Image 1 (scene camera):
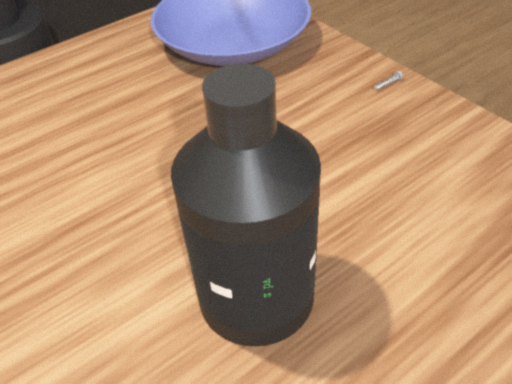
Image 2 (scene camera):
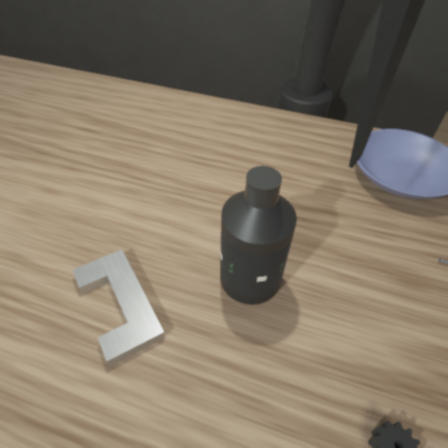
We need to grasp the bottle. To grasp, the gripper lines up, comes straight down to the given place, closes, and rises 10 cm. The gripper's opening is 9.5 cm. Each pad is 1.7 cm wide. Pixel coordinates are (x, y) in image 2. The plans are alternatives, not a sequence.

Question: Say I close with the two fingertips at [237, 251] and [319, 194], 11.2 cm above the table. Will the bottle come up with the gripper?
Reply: No.

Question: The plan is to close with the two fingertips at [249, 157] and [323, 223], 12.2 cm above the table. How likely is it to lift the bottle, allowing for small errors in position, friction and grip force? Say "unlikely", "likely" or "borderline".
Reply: unlikely

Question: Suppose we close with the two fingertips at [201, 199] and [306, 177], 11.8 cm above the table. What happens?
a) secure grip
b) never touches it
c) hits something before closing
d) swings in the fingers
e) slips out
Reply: a

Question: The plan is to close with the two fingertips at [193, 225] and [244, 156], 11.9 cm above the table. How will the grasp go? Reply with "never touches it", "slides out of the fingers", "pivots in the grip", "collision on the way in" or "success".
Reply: never touches it

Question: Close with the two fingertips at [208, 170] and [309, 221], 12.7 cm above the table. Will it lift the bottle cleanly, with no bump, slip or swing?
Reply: Yes

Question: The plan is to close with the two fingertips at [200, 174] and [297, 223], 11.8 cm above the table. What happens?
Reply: It's held firmly, and lifts cleanly.

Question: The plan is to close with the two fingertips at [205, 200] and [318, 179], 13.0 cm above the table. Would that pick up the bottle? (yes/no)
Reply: yes

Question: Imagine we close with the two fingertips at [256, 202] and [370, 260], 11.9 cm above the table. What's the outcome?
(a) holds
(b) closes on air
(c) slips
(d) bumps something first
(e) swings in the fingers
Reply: d

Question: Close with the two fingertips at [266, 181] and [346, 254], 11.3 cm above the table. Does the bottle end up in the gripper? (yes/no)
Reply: no

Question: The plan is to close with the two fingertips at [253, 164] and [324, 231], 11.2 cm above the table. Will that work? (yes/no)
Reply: no

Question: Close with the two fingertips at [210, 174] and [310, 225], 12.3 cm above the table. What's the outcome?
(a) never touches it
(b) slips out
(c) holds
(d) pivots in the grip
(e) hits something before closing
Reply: c

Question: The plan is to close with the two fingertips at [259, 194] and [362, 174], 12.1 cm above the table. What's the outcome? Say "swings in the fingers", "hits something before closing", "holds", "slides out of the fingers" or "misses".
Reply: hits something before closing

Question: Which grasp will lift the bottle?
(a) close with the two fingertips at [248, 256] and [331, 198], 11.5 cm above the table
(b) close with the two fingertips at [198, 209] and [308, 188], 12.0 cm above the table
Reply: (b)
